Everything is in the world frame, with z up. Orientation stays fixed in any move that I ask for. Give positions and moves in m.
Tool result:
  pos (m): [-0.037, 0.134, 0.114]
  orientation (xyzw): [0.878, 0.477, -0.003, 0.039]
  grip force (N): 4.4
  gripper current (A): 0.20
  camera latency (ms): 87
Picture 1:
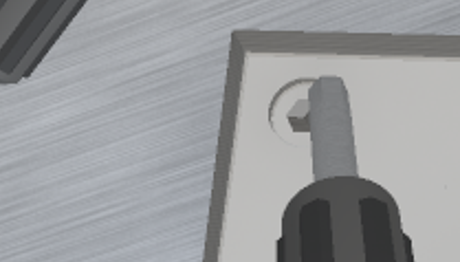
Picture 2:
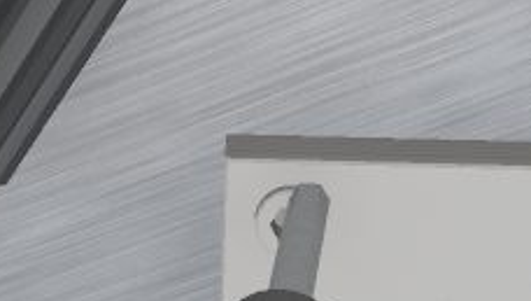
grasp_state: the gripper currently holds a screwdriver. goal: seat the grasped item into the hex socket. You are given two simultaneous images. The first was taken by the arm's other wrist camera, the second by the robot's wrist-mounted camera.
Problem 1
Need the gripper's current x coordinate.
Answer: -0.037 m
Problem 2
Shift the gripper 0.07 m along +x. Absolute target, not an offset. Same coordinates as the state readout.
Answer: [0.033, 0.134, 0.114]
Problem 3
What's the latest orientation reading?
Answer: [0.878, 0.477, -0.003, 0.039]
